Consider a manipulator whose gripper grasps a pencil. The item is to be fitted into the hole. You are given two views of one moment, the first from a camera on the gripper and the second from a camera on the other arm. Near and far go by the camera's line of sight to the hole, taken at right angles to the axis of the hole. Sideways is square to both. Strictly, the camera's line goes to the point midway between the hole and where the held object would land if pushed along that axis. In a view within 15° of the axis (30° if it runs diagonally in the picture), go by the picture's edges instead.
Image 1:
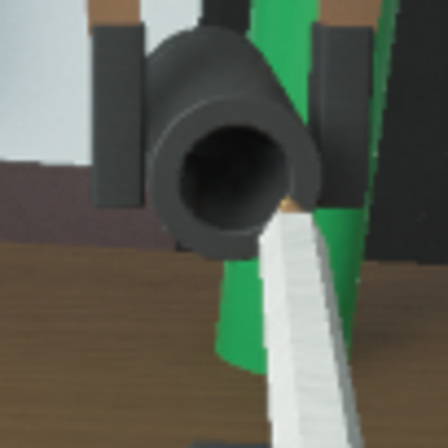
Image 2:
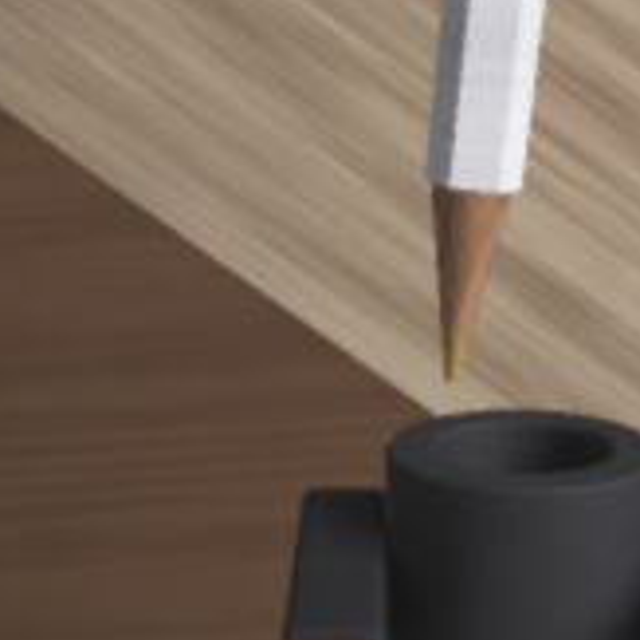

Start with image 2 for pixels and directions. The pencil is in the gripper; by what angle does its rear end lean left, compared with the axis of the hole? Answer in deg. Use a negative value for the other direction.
-6
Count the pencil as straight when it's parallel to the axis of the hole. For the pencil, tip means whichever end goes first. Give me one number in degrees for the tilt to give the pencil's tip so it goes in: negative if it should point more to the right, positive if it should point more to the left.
-6°
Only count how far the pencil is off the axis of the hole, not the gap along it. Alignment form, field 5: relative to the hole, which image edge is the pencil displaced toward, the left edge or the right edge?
Left edge
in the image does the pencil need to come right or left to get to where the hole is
right
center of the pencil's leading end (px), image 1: [287, 200]
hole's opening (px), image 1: [236, 180]
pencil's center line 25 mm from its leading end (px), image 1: [294, 251]
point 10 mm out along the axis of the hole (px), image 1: [243, 199]
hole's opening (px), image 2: [523, 445]
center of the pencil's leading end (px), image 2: [449, 383]
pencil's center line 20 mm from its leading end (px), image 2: [473, 176]
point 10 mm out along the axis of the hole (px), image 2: [526, 345]
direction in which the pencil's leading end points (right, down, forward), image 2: [-0.10, 0.95, 0.30]
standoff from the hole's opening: 5.9 mm
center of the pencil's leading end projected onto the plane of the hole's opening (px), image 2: [449, 440]
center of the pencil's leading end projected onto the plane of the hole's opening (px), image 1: [282, 189]
